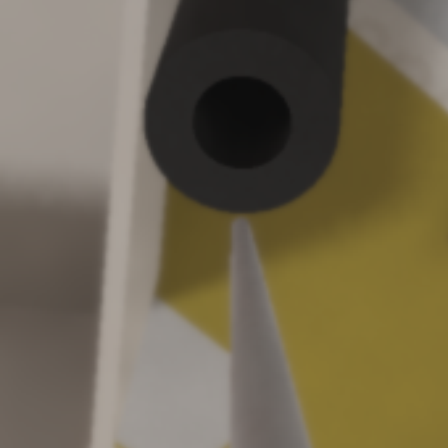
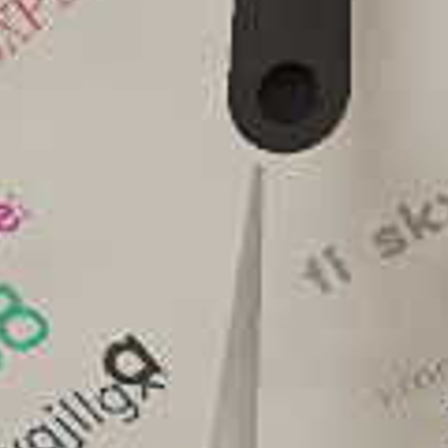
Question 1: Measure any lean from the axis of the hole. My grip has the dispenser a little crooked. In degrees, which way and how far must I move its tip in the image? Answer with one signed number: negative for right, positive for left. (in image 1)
-7°
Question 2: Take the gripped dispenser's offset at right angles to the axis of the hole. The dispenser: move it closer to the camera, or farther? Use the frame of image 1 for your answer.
Closer
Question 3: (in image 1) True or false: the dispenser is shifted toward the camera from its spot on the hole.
False
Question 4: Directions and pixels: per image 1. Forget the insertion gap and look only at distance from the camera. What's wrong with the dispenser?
Too far from the camera.
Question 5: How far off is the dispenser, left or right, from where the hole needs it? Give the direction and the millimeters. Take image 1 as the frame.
1.2 mm right
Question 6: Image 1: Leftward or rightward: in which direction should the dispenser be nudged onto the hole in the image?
Leftward
